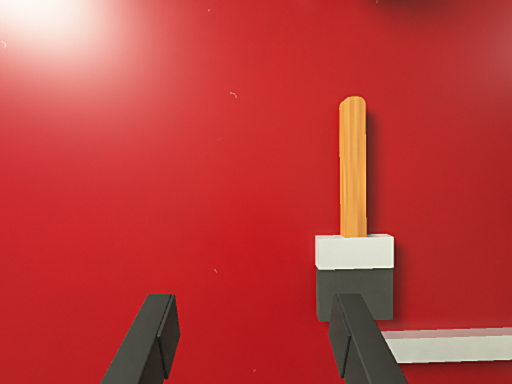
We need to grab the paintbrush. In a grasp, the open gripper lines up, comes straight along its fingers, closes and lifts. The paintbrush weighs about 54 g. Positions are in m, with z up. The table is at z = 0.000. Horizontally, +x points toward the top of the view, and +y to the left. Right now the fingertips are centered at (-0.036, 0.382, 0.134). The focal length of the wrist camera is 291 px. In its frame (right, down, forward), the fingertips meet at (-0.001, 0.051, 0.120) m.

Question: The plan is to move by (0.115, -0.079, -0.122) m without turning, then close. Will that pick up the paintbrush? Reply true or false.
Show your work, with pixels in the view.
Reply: Open fingertips: (313, 106) and (390, 106)
Their height above the table: 0.012 m
Way in: clear.
The fingers overlap it by 0.004 m from their tips.
Width at the pads: 0.018 m
Once gripped, the pads press on it head-on.
Weight: about 54 g
Center of mass: (353, 238)
The pads can hold that.
Answer: true
